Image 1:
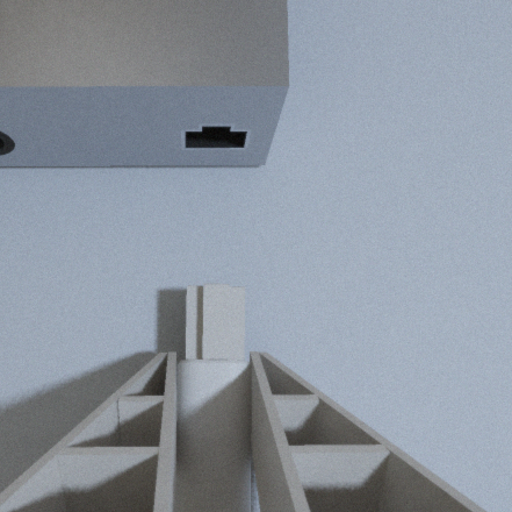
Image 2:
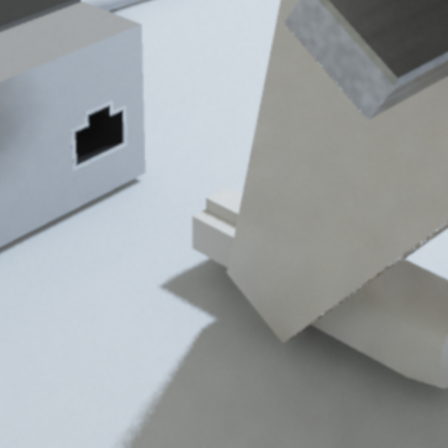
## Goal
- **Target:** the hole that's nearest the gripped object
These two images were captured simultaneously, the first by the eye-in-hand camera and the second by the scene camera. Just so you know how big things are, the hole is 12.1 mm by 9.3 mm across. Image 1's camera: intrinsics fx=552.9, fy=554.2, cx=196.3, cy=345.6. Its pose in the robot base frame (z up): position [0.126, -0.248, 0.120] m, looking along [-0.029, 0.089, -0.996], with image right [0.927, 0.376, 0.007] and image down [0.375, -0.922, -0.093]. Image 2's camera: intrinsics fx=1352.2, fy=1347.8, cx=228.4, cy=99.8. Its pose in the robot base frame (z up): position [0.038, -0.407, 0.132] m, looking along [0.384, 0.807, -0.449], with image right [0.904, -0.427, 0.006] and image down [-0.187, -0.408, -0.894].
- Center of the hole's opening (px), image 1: (215, 139)
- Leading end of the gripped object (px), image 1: (215, 288)
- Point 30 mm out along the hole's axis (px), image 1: (217, 288)
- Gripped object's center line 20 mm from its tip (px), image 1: (213, 386)
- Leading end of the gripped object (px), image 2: (215, 219)
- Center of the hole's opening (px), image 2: (99, 137)
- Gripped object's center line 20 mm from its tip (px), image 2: (302, 263)
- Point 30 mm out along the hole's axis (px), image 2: (219, 193)
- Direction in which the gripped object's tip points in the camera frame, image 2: [-0.72, -0.31, 0.61]
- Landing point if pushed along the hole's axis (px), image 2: (100, 163)
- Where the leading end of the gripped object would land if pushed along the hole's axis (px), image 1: (213, 151)
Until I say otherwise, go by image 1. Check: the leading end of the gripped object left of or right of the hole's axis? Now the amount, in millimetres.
0.4 mm left
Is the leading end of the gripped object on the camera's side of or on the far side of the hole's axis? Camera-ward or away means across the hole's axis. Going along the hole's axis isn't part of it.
Far side
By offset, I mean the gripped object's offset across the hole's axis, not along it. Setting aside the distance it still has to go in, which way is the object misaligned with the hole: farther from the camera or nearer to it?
Farther
